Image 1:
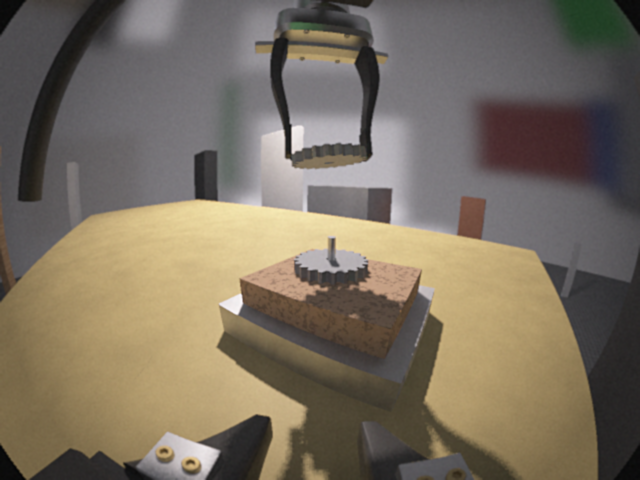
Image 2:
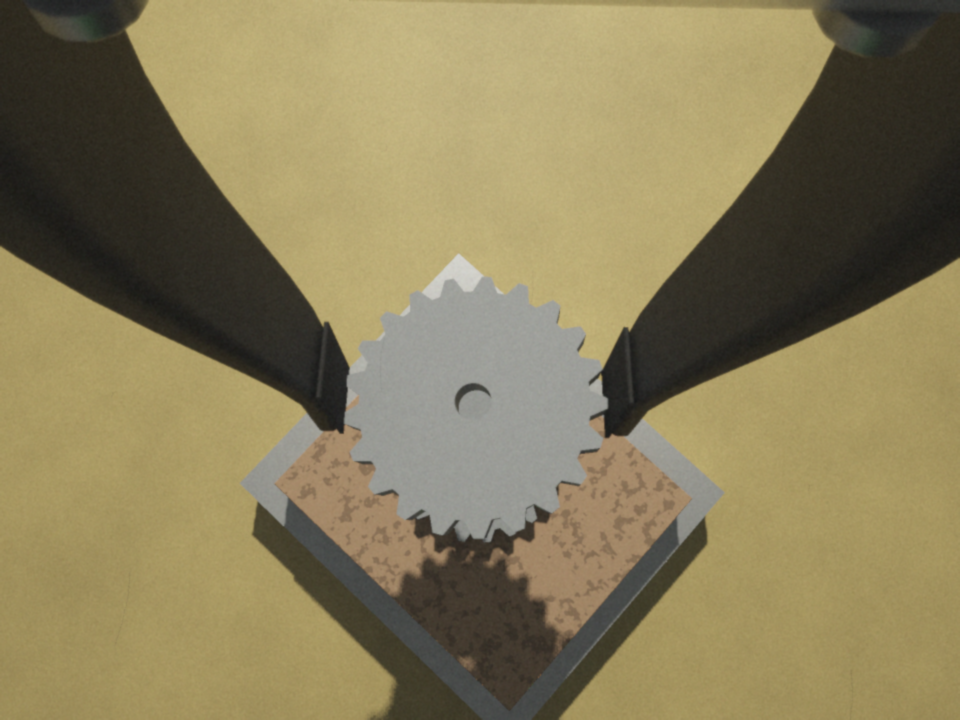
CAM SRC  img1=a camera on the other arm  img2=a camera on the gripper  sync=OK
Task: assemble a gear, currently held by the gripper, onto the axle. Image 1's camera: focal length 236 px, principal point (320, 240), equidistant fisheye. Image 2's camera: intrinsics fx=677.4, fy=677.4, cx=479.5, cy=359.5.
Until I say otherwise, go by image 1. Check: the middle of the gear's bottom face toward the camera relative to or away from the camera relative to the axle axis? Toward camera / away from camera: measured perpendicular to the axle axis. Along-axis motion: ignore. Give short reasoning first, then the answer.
Leading end at (329, 162), axle at (331, 236)
Gap along the axis ≈ 51.6 mm
Pushed straight on, it lands at (328, 233)
Its miss has a component of 3.0 px away from the camera
Scale that way ≈ 0.31 px/mm
Offset = 3.0 / 0.31 = 9.7 mm
=> away

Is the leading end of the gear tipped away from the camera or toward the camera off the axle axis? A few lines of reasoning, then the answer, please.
If it were straight, the gear would be seen about 95° from end-on
It's seen about 100° from end-on
Its rear end leans 100 - 95 = 5° away from the camera, so its leading end points toward the camera
=> toward

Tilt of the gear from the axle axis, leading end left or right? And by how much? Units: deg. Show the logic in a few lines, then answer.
Leading end at (329, 162)
10 mm back along its center line: (327, 149)
If it were straight, that would be at (329, 149)
The difference has a component of 1.6 px left
At about 1.41 px/mm, that's 1.6 / 1.41 = 1.1 mm
Its rear end leans asin(1.1 / 10) = 6° that way, so its leading end points right
=> right, 6 degrees

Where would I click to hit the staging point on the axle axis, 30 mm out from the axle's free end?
(332, 193)

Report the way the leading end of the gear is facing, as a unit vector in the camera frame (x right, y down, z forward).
[0.10, 0.98, 0.15]

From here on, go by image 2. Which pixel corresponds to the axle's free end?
(477, 454)

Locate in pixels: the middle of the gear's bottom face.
(476, 407)

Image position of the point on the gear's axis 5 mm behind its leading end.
(474, 403)

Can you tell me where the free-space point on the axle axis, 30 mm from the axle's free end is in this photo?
(478, 454)

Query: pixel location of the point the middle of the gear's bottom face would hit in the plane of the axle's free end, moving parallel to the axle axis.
(475, 419)

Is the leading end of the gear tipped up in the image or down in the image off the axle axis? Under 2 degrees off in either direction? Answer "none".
down

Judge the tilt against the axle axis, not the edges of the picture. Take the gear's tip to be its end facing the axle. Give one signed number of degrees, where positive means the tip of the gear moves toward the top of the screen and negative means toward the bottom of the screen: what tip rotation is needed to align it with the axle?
6
